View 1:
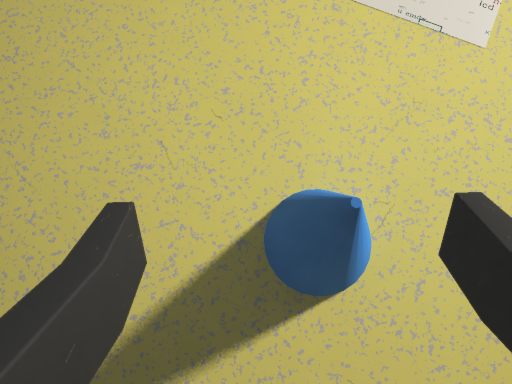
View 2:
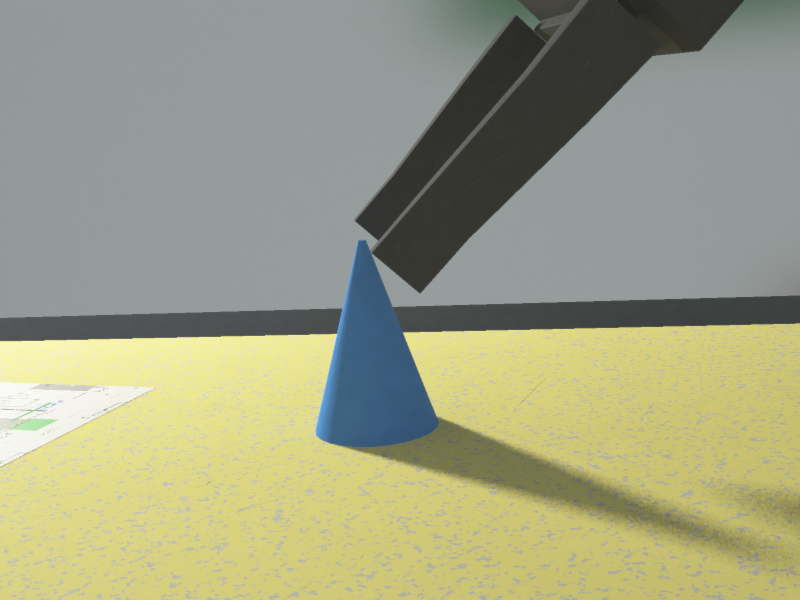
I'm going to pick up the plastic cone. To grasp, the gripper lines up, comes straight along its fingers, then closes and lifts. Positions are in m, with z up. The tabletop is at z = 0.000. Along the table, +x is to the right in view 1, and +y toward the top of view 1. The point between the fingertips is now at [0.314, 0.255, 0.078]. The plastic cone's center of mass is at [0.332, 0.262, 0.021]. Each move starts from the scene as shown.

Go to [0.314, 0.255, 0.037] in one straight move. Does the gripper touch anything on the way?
No.

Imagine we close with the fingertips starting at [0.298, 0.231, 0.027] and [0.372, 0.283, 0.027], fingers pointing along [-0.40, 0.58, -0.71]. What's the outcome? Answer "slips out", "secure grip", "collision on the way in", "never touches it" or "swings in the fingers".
secure grip

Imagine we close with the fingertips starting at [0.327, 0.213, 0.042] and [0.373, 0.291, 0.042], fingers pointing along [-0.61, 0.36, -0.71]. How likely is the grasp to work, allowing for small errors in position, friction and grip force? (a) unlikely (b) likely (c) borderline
a

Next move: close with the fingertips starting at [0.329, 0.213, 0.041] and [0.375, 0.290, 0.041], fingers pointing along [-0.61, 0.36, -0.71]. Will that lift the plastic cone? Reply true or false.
false

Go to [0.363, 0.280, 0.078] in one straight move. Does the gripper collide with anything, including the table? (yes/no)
no

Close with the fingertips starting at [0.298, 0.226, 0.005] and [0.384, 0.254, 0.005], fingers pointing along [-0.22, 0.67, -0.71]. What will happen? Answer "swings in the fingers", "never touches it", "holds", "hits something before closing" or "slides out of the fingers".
hits something before closing

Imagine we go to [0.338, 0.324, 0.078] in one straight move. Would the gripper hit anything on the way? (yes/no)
no
